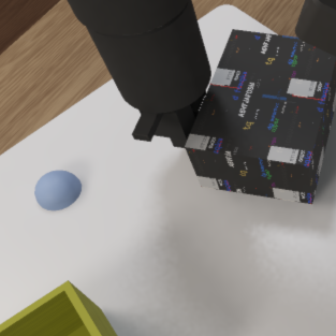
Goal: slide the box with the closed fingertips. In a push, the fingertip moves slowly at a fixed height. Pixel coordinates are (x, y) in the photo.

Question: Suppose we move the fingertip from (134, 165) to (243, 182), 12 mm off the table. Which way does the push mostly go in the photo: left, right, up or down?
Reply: right

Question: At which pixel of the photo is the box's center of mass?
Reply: (271, 114)

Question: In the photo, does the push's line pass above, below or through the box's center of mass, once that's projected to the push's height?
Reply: Below it

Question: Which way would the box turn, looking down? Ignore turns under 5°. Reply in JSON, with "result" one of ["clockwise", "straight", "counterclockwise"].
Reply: {"result": "counterclockwise"}
